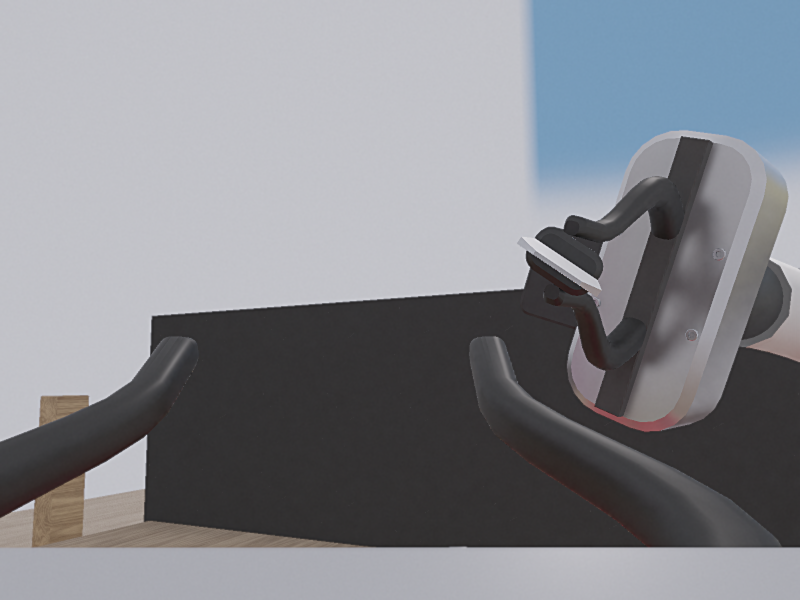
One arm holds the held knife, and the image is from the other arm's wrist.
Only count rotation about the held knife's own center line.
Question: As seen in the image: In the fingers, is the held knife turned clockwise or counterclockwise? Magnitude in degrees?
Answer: 18° clockwise
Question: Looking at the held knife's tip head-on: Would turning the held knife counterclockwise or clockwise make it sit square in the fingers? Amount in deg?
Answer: 18° counterclockwise
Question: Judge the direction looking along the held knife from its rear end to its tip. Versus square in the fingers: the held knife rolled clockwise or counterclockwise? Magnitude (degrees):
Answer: 18° counterclockwise
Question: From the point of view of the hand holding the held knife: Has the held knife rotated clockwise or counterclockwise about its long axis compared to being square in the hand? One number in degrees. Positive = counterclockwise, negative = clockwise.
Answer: 18
